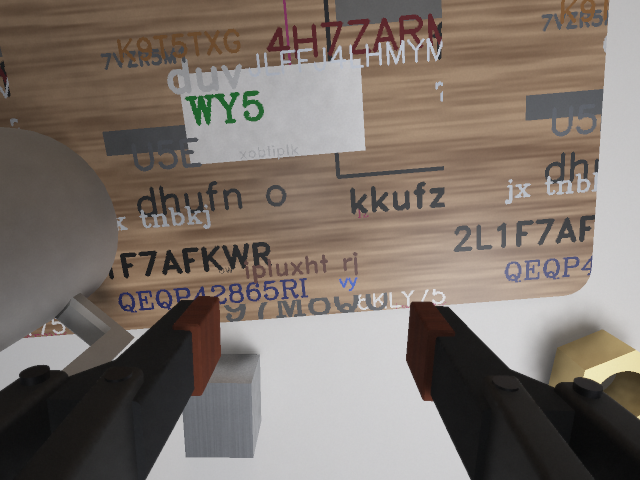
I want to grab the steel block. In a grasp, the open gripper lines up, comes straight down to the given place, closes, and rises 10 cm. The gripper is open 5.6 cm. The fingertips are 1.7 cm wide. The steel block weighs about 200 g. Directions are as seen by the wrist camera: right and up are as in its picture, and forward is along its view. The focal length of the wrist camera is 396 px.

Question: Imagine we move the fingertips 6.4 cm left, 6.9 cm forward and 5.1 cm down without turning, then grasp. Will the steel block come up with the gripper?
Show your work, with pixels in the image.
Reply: Open fingertips: (122, 403) and (241, 406)
Their height above the table: 0.6 cm
Way in: a finger hits the steel block at (246, 414).
Answer: No
